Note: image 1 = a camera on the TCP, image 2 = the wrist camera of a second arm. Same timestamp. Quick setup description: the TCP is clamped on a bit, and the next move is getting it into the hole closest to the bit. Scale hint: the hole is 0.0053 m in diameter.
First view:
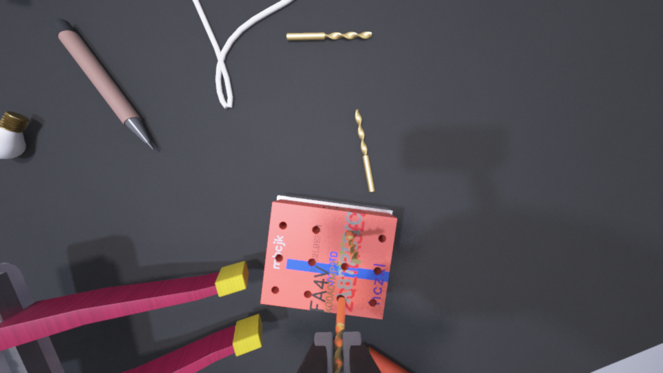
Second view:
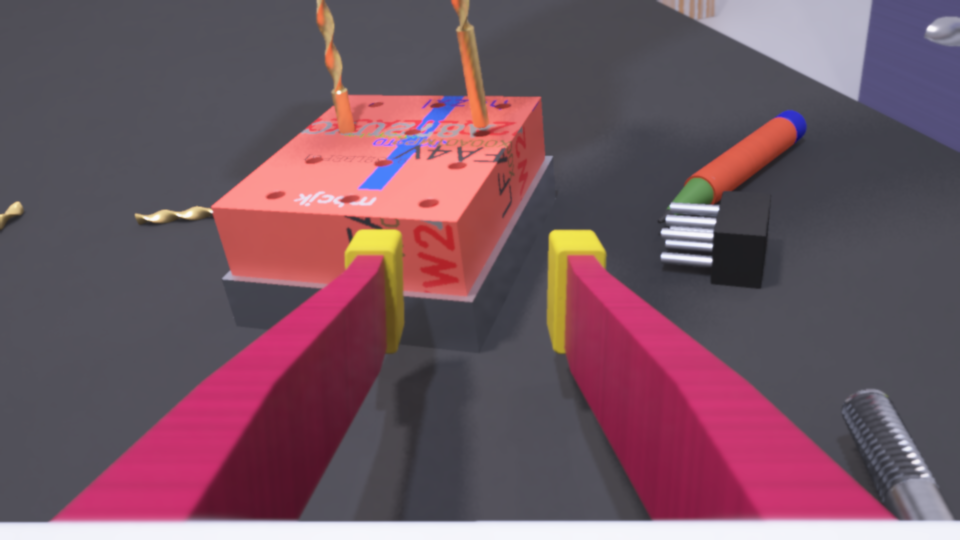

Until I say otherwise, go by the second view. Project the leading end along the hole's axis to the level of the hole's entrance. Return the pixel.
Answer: [482, 132]
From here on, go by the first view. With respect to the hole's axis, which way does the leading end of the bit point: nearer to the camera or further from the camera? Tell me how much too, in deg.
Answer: Further, 3 deg
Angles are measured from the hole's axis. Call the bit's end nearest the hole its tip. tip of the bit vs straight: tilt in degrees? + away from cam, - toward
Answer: +3°
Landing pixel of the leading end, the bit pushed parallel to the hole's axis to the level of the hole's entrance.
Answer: [341, 298]
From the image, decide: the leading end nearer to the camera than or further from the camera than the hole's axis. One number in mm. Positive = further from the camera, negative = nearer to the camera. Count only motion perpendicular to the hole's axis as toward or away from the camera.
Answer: 0
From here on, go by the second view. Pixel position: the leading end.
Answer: [481, 125]
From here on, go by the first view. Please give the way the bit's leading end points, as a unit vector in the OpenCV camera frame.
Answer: [0.07, -0.01, 1.00]
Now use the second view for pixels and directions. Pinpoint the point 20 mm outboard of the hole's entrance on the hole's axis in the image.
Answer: [474, 68]
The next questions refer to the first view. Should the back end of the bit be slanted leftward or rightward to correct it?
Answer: It should be slanted rightward.
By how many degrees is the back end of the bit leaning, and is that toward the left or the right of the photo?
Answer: 3°, toward the left.
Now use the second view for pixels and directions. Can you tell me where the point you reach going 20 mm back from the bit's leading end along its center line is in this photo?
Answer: [470, 61]
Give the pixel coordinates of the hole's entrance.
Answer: [481, 133]
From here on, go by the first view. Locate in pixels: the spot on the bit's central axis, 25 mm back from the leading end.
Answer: [340, 322]
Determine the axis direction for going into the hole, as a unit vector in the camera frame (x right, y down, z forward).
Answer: [0.00, -0.05, 1.00]
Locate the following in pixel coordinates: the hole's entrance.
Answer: [340, 298]
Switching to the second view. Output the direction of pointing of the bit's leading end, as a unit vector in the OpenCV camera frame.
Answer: [0.16, 0.81, 0.56]
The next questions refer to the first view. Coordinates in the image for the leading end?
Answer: [341, 300]
